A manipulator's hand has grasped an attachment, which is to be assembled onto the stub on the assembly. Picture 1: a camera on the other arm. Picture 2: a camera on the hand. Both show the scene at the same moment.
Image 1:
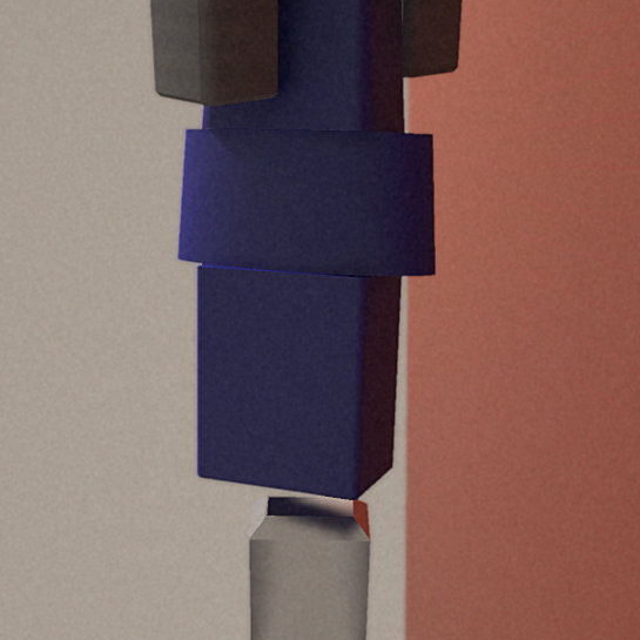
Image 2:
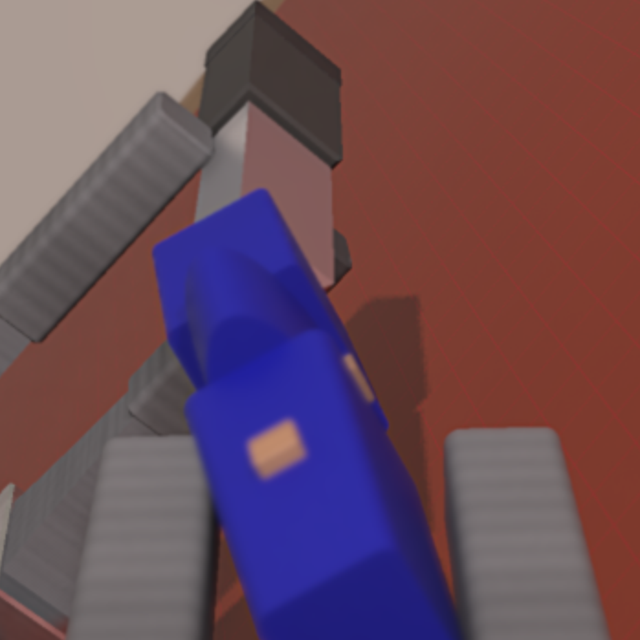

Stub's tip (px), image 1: x=310, y=506
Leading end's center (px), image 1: x=296, y=472
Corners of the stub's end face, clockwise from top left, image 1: x=268, y=496, x=352, y=497, x=353, y=516, x=266, y=515
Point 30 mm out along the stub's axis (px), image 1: x=313, y=262
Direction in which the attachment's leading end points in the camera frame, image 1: [-0.03, 0.97, 0.24]
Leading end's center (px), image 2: x=249, y=290
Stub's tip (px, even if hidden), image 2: x=261, y=279
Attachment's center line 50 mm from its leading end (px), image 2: x=324, y=519
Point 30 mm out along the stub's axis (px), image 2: x=252, y=439
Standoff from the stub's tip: 4 mm
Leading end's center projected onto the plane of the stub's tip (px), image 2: x=251, y=270
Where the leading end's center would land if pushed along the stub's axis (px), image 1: x=296, y=505

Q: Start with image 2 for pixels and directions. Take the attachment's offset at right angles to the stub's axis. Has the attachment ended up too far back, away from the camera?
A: No

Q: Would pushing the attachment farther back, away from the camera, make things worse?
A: No

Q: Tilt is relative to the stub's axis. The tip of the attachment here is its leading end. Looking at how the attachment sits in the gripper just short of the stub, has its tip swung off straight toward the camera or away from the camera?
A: Its tip has swung 9° away from the camera.

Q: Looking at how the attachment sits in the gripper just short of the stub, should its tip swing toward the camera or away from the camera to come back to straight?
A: Its tip should swing 9° toward the camera.

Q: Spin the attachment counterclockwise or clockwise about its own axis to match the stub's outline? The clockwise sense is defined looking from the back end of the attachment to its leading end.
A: Counterclockwise

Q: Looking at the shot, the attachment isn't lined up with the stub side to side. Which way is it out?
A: Left

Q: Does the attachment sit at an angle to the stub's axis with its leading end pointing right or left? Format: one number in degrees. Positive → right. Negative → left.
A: -8

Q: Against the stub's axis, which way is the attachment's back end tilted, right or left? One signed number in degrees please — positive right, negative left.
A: 8

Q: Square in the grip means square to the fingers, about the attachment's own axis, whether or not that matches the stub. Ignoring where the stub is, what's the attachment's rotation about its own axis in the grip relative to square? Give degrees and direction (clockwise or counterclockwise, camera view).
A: 26° counterclockwise

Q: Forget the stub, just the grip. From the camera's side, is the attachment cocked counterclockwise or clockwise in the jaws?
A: counterclockwise

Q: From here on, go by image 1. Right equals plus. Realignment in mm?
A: 2 mm

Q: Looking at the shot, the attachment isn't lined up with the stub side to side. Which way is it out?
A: Left
